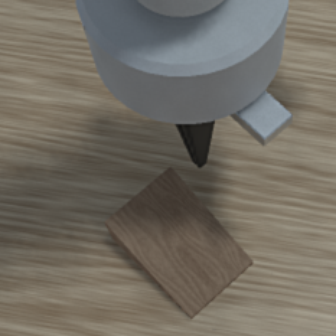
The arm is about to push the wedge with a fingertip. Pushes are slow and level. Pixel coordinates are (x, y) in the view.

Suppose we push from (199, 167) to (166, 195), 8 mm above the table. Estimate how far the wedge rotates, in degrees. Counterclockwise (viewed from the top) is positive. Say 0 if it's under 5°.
14
